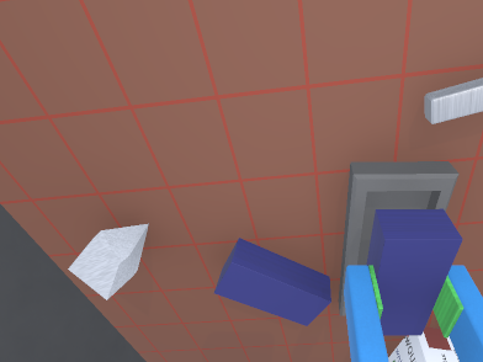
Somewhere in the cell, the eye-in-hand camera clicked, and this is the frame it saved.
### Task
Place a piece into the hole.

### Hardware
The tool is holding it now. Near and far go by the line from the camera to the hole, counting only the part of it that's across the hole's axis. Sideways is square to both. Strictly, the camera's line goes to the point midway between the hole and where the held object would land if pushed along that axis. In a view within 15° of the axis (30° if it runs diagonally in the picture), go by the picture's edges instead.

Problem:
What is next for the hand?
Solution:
It's lined up and straight, so slide it straight in.
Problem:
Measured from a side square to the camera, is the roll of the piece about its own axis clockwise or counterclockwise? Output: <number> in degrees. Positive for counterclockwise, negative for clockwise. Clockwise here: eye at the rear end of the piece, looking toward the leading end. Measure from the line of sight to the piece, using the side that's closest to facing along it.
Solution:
-23
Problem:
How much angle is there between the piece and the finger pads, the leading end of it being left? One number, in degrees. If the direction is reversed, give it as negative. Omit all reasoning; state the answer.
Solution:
0
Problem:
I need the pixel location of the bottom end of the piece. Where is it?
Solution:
(395, 262)
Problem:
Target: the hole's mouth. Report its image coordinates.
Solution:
(390, 247)
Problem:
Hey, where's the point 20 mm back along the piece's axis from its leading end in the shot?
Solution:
(406, 295)
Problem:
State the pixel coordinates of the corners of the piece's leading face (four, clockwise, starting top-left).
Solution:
(375, 209), (443, 208), (410, 303), (360, 303)
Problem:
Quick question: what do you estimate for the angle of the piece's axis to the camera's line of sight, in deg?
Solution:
45°
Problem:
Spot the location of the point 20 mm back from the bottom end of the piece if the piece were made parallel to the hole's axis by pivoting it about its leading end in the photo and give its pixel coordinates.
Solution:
(406, 295)
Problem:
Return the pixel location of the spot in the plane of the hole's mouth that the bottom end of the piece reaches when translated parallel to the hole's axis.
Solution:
(390, 247)
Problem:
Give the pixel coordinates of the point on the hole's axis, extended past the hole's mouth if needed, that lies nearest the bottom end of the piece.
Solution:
(395, 262)
